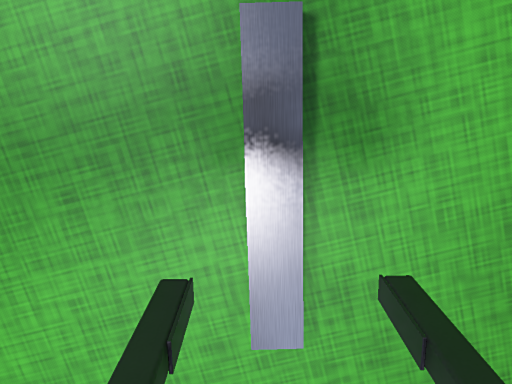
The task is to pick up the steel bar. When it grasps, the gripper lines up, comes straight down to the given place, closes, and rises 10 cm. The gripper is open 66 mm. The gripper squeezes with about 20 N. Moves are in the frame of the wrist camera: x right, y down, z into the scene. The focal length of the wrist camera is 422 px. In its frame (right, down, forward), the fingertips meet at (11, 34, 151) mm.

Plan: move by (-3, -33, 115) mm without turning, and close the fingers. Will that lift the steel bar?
Yes

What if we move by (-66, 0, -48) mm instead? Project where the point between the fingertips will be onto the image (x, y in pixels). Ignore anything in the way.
(31, 332)

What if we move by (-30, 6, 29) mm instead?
(210, 286)

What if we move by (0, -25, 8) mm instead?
(284, 216)

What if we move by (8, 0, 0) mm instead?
(307, 288)
